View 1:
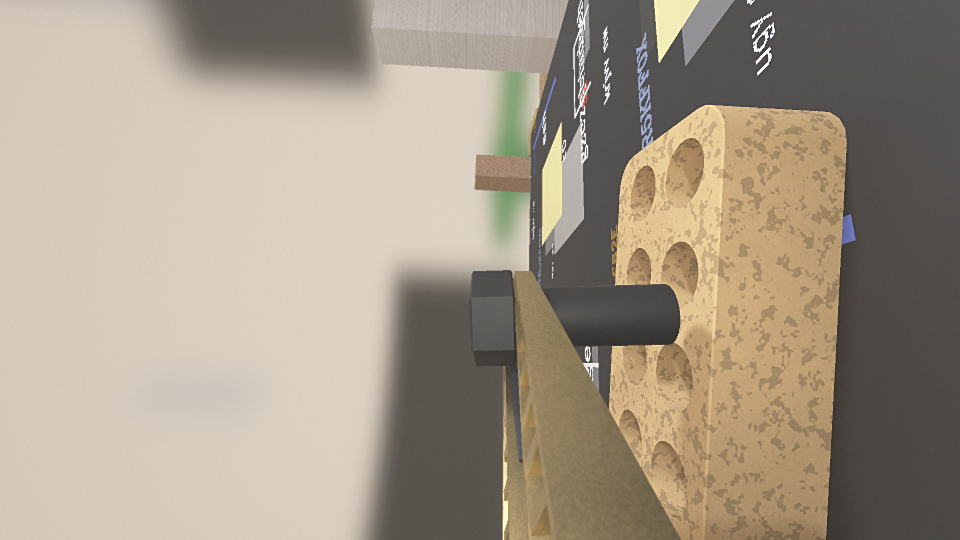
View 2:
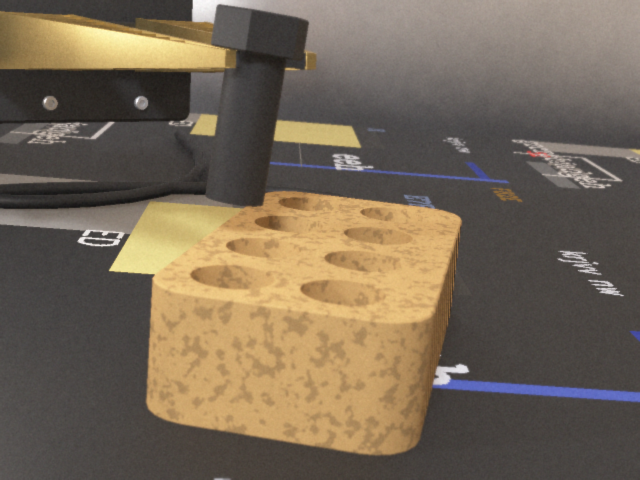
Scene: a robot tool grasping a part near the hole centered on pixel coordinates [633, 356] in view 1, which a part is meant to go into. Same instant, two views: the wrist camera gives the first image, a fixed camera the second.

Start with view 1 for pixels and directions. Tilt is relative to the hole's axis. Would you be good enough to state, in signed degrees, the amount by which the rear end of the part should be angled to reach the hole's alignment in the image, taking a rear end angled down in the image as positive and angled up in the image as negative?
-4°
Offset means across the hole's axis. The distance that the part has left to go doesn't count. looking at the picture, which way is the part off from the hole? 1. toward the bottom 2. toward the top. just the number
2
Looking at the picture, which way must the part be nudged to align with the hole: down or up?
Down
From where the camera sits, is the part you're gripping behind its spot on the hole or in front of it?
In front
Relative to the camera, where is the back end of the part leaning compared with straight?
Away from the camera
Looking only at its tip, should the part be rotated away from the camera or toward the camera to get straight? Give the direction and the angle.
Away from the camera, 5°
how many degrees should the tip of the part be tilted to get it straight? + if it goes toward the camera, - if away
-5°
